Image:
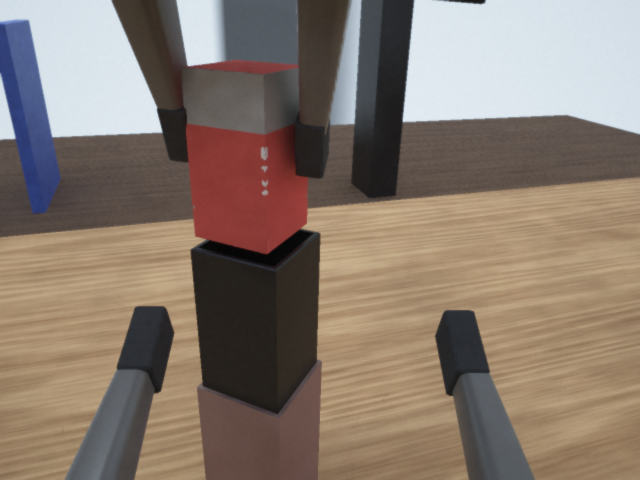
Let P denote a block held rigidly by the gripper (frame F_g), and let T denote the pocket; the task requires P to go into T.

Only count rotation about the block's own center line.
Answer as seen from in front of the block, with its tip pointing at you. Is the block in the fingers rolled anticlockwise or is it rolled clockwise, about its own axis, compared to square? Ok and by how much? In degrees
anticlockwise, 17.0°
